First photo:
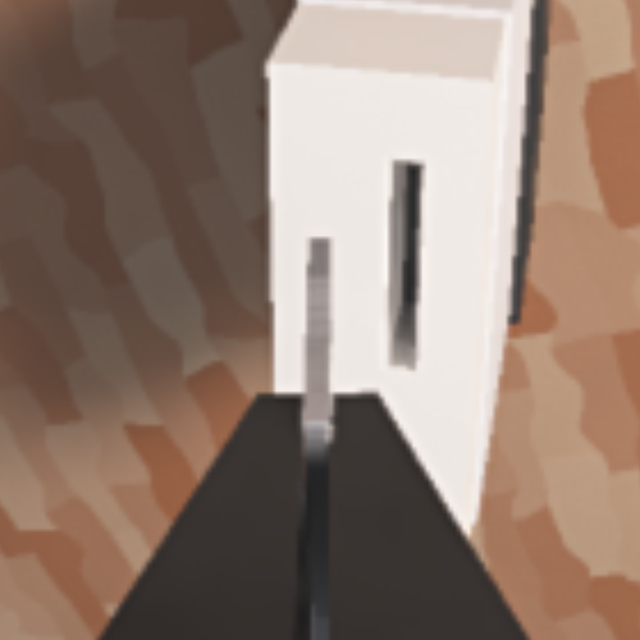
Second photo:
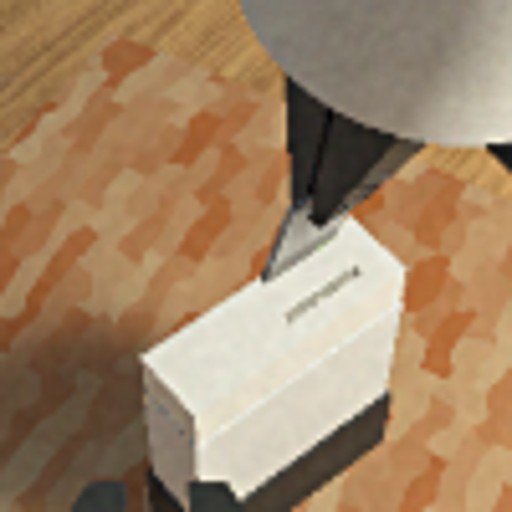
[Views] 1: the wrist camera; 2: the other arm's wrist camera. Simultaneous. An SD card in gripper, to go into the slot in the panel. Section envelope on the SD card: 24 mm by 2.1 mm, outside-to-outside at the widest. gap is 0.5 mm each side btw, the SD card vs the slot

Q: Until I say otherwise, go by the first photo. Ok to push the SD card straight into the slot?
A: Not yet. Swing the SD card's rear end 9° left and 8° farther from the camera, pivoting on its leading end. Move the SD card 5 mm right and 4 mm closer to the camera. Then guide it straight in.
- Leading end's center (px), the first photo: x=322, y=347
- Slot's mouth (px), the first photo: x=402, y=271
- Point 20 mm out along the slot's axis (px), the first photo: x=370, y=389
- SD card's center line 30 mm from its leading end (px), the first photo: x=320, y=533
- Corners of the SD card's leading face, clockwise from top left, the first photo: x=308, y=236, x=330, y=236, x=335, y=449, x=315, y=449
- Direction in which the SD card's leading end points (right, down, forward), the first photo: [-0.02, -0.48, 0.88]
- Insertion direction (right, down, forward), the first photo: [0.16, -0.55, 0.82]
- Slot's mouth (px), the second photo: x=321, y=293
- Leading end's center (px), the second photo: x=297, y=259
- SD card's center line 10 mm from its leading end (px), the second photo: x=307, y=237
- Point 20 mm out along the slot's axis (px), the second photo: x=325, y=245
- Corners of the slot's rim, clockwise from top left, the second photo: x=279, y=314, x=353, y=264, x=361, y=271, x=287, y=322
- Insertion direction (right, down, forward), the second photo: [0.02, 0.49, 0.87]
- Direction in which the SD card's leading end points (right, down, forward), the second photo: [-0.16, 0.42, 0.89]
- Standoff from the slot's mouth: 10 mm
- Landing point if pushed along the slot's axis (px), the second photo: x=296, y=283
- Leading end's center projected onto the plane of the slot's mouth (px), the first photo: x=340, y=289
